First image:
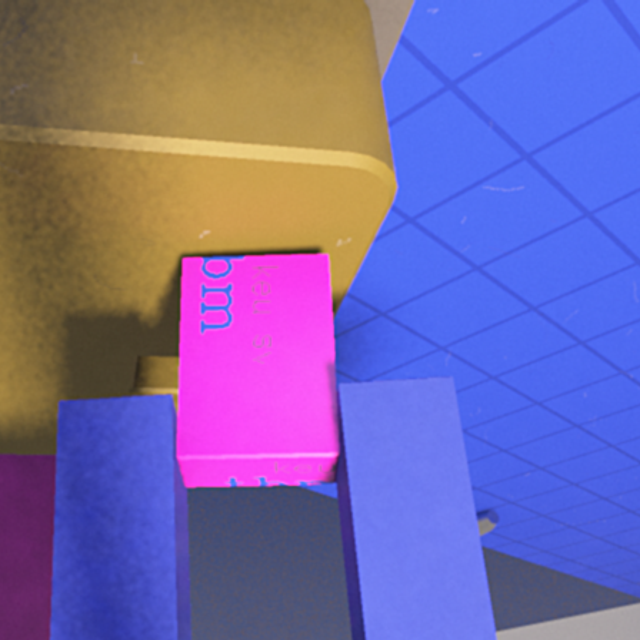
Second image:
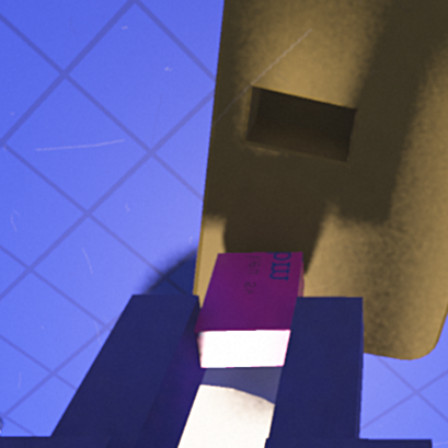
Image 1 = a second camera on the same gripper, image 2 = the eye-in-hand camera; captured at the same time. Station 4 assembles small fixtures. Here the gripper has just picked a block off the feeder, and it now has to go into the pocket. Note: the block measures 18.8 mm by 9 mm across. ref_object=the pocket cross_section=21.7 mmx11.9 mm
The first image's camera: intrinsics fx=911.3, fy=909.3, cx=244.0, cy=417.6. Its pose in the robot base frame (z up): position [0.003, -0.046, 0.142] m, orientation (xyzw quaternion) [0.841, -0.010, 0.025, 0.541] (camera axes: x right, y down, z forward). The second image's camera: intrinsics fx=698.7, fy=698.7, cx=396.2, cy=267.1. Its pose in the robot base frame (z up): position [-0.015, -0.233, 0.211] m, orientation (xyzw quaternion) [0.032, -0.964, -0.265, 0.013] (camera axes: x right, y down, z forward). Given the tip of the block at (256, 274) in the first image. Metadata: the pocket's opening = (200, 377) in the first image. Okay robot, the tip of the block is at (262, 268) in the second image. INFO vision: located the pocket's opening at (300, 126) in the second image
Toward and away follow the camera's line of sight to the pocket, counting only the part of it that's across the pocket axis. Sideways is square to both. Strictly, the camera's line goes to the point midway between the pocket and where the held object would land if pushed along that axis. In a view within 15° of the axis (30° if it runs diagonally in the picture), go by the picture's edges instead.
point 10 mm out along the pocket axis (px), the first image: (202, 431)
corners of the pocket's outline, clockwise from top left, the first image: (137, 357), (270, 362), (257, 394), (133, 390)
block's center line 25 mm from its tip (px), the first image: (258, 444)
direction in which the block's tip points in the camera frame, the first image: [0.00, -0.90, 0.44]
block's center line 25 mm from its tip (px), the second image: (248, 337)
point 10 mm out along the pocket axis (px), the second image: (295, 143)
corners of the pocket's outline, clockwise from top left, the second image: (252, 86), (358, 110), (346, 163), (244, 141)
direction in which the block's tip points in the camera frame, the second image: [-0.06, -0.54, 0.84]
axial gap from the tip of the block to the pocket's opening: 2.2 mm
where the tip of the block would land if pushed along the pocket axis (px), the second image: (263, 263)
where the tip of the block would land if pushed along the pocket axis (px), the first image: (255, 260)
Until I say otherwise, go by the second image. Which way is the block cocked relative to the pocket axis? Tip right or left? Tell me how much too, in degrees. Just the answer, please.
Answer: left, 3 degrees
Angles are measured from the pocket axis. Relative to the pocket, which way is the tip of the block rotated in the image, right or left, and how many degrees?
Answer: Left, 3 degrees
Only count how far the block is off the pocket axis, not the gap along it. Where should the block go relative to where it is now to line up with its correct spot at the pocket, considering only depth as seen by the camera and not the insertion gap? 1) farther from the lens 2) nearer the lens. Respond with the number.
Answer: 2
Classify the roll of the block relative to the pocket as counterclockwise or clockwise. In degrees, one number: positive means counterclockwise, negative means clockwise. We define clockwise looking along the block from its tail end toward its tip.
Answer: 12
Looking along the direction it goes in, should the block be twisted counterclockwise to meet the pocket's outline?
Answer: No.
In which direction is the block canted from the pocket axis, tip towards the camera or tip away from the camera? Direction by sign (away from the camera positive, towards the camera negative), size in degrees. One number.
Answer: -1
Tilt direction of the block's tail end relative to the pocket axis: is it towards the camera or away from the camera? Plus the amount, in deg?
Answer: away, 1 degree
